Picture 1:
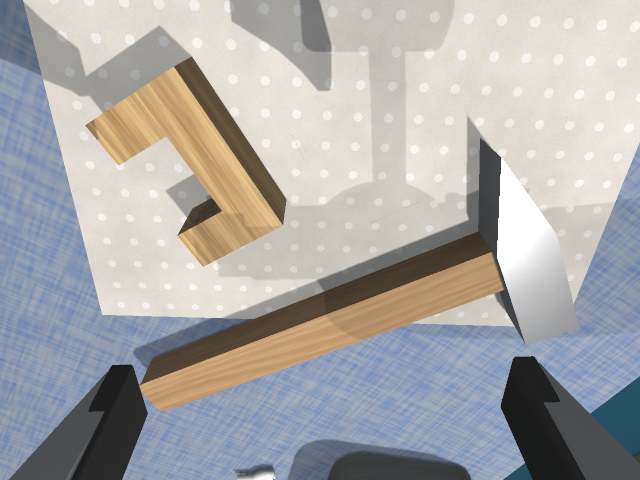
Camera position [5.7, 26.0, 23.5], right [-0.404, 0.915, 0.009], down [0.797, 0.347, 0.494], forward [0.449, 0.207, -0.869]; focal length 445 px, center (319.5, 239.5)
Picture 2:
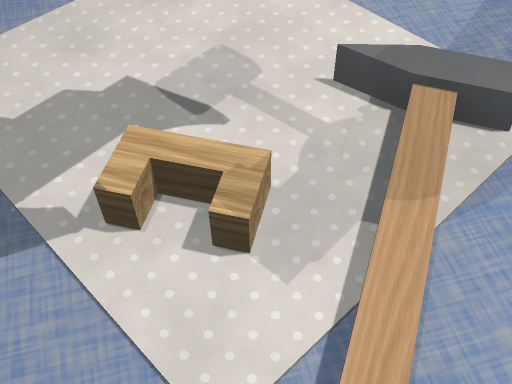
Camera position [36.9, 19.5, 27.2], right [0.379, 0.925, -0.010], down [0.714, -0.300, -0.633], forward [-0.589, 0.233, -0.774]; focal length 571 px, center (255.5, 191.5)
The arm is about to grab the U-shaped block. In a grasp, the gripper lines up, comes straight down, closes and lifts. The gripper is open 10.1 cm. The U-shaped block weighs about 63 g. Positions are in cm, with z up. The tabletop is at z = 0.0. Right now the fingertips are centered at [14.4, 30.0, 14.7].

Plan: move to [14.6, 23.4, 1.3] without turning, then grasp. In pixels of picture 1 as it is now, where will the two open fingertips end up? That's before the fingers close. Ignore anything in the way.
[100, 147] and [297, 143]

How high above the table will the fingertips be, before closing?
1.3 cm

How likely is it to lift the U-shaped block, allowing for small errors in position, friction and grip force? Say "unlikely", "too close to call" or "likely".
too close to call
